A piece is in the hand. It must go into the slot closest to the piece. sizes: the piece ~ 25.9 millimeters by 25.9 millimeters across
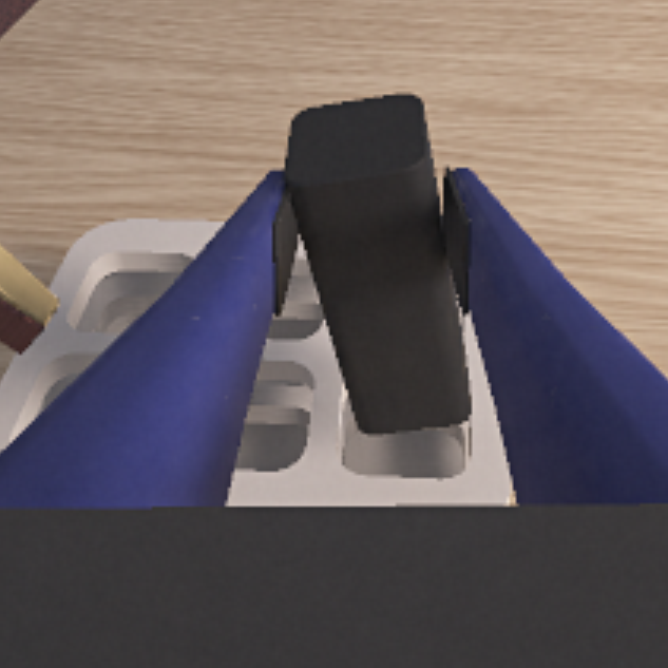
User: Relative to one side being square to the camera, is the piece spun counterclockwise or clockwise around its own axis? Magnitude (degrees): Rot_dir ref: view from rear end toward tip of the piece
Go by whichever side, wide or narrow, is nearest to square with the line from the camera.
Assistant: Clockwise, 8.0°
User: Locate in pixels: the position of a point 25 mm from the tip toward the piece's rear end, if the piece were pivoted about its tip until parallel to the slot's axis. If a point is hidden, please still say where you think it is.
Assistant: (415, 306)
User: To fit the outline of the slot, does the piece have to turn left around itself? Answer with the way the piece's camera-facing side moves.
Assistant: Yes
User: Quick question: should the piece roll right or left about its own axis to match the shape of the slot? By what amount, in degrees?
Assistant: Left, 3.3°
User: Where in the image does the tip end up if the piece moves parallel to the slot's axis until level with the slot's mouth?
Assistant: (410, 431)
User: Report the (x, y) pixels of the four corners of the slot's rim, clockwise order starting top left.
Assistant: (344, 363), (468, 367), (473, 480), (333, 474)
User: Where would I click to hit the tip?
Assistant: (412, 384)
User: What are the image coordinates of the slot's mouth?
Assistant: (404, 417)
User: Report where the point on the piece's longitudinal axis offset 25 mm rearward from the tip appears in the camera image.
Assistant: (394, 306)
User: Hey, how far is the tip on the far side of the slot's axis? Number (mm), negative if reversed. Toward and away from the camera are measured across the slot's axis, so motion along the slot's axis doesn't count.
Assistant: -4
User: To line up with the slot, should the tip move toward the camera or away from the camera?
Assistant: Away
